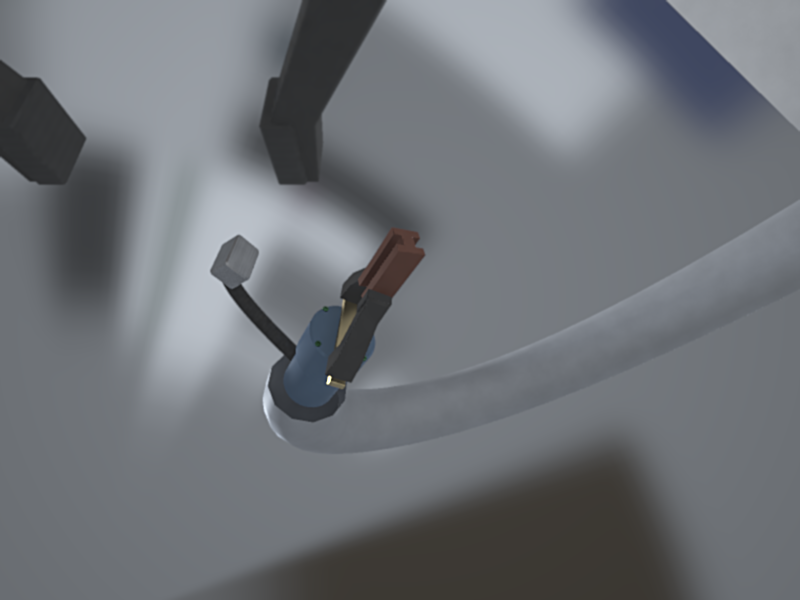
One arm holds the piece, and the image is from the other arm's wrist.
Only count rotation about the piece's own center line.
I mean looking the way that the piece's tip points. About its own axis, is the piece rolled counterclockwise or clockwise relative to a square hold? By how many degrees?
clockwise, 18 degrees
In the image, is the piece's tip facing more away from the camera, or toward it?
toward
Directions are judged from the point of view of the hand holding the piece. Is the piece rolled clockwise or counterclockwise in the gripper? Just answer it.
clockwise
